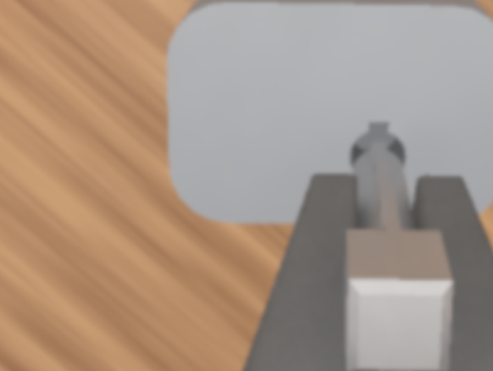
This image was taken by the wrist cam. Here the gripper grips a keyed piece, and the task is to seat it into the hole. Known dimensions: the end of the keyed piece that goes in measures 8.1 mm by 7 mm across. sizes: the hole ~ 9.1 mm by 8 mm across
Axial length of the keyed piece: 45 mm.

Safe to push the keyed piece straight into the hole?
Yes. It's lined up and straight, so push it straight in.
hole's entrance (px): [377, 156]
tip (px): [378, 173]
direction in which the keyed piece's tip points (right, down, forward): [0.00, -0.26, 0.96]
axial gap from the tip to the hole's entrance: 8 mm
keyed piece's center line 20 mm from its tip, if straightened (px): [385, 230]
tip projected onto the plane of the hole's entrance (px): [375, 155]
